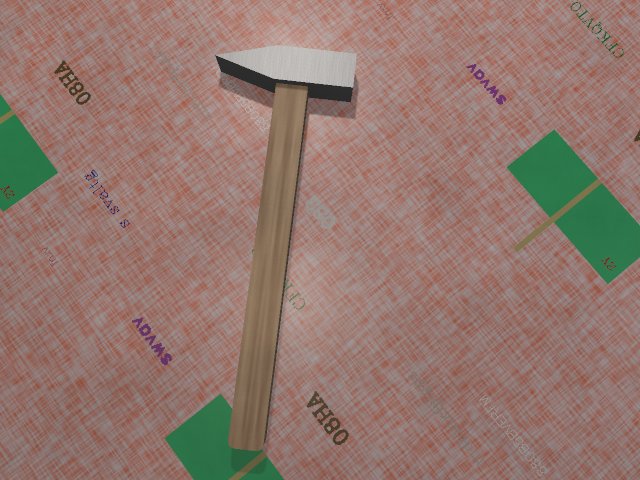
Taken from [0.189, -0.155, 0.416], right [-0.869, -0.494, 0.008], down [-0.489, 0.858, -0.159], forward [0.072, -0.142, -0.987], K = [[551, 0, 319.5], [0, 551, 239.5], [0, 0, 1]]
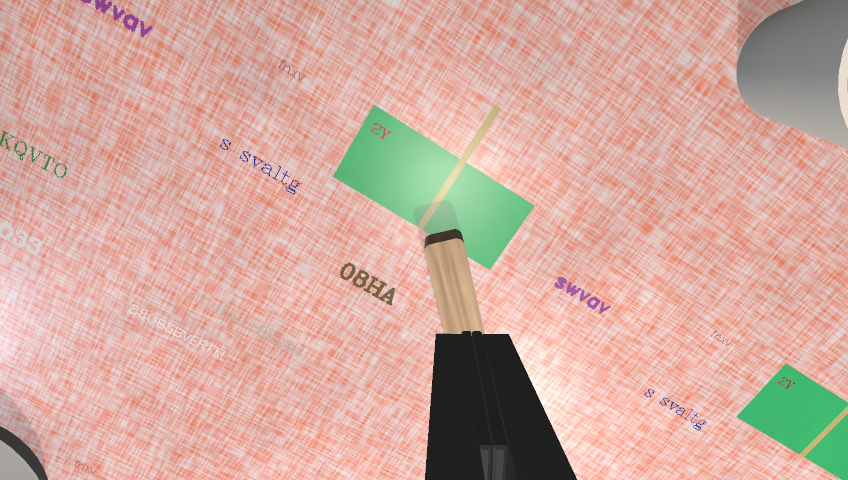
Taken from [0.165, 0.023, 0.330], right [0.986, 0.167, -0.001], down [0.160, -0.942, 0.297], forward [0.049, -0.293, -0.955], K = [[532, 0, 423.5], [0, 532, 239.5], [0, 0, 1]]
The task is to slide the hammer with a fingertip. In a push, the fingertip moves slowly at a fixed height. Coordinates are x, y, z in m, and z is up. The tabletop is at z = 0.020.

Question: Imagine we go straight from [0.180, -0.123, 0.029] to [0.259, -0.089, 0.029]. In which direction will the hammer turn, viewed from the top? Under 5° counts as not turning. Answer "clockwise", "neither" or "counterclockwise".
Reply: clockwise
